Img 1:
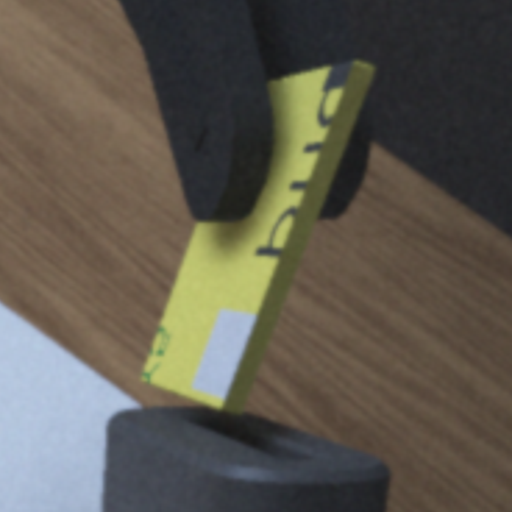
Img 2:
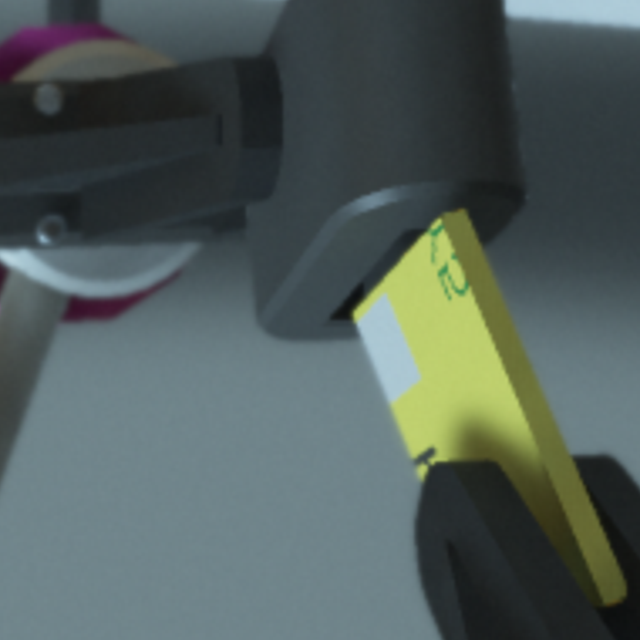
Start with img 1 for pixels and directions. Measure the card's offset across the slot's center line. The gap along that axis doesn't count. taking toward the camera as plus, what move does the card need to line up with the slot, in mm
+9.8 mm
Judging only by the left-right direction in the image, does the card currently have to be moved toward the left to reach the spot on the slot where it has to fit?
No
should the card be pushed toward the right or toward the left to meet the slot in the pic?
toward the right
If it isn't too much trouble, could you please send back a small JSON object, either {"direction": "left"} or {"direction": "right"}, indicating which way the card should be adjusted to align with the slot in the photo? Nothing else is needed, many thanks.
{"direction": "right"}
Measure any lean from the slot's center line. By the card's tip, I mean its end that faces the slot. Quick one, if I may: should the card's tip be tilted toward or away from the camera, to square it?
Away
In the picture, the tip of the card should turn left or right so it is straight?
right
